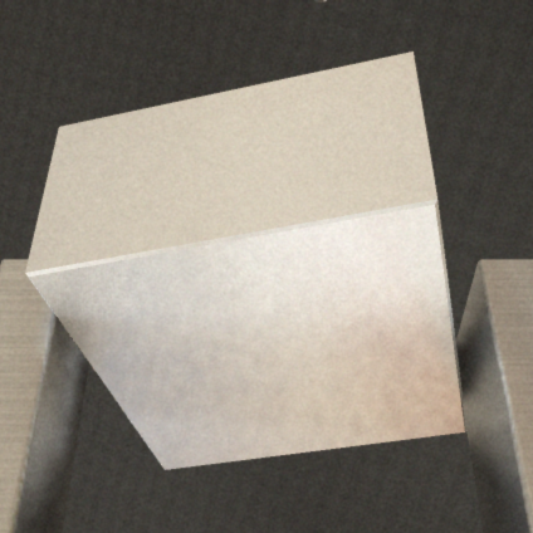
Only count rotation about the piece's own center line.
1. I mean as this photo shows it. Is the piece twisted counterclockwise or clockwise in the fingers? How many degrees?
Counterclockwise, 14°

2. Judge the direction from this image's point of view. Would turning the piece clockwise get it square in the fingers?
Yes

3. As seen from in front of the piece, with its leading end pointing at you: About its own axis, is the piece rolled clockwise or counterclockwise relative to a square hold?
Clockwise

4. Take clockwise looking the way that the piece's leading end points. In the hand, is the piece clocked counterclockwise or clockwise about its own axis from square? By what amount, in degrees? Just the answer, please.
Counterclockwise, 14°
